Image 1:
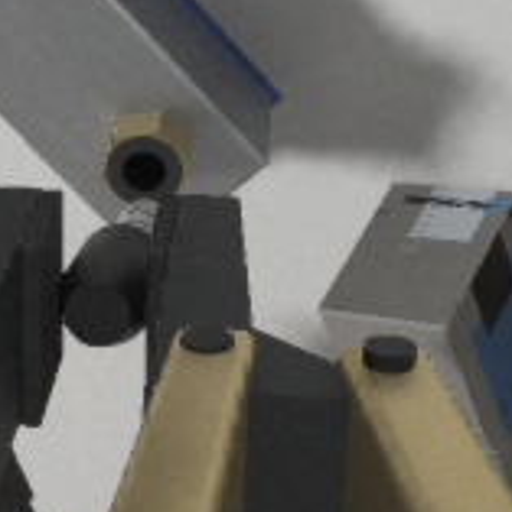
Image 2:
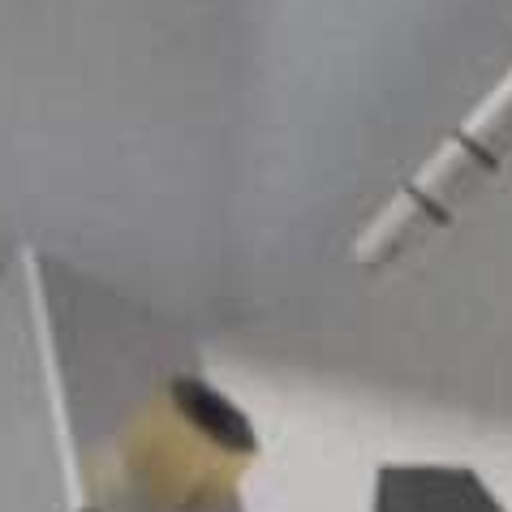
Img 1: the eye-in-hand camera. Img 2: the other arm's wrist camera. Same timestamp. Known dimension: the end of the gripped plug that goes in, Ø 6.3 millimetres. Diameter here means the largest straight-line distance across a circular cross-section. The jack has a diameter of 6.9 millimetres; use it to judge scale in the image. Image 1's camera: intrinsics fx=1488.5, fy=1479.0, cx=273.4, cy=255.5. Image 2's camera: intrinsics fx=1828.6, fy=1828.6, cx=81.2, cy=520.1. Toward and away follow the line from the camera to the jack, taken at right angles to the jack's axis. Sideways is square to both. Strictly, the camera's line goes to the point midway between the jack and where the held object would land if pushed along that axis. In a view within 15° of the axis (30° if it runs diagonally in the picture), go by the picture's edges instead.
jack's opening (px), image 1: (144,171)
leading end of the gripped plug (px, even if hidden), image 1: (145,219)
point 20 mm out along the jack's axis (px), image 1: (133,226)
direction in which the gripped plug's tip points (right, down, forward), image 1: [0.01, -0.22, 0.98]
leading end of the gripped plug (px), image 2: (367,269)
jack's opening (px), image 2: (213,414)
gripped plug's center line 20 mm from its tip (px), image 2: (495,129)
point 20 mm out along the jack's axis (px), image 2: (321,288)
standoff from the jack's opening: 24.1 mm
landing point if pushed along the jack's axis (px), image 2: (236,421)
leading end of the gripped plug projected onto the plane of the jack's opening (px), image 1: (157,154)

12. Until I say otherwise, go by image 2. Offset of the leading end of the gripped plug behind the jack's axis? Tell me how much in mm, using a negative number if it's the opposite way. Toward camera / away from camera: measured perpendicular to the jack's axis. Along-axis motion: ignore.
+2.6

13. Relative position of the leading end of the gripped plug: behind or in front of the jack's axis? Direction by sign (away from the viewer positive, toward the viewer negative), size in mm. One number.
+2.6

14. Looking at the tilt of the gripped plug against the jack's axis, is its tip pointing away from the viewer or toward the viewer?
toward

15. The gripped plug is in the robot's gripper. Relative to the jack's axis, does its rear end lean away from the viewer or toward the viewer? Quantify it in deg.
away, 14°
